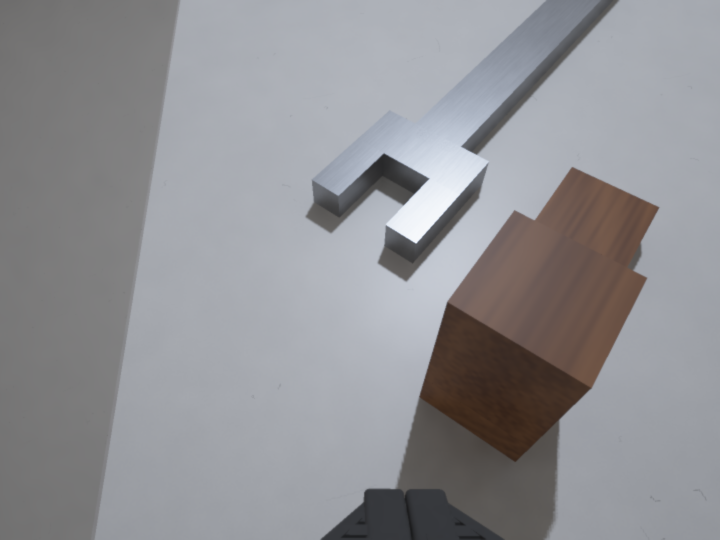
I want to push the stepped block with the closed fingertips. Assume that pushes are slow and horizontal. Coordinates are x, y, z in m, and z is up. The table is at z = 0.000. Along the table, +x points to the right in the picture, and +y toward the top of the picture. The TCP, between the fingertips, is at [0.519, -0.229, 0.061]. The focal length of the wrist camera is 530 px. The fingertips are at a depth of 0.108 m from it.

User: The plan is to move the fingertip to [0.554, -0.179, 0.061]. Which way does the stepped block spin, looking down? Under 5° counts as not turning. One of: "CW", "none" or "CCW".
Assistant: none

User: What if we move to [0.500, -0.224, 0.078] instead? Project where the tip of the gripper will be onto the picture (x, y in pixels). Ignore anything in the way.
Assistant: [306, 482]

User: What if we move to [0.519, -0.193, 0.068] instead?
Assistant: [399, 349]

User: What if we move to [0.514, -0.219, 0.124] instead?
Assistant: [403, 351]

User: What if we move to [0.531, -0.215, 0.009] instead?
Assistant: [427, 502]

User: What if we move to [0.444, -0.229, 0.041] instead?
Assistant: [75, 538]

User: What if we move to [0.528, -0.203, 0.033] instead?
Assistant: [424, 439]
